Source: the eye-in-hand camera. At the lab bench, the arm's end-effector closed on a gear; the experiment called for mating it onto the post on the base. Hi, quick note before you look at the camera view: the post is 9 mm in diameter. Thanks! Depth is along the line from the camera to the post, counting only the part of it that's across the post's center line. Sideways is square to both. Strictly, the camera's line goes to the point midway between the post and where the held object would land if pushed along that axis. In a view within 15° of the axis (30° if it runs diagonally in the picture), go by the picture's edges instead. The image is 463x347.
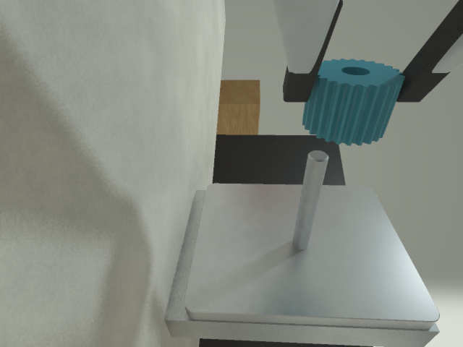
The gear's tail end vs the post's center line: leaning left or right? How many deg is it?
0°
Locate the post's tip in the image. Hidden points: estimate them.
(318, 154)
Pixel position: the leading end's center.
(341, 125)
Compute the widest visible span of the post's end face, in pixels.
18 px
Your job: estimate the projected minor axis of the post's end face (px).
9 px
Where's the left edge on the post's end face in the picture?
(309, 153)
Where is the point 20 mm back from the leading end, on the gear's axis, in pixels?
(354, 74)
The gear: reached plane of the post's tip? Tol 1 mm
no
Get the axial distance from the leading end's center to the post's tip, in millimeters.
15.8 mm
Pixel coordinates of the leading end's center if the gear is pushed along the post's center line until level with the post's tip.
(333, 157)
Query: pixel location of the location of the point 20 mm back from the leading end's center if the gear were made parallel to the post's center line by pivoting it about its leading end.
(354, 74)
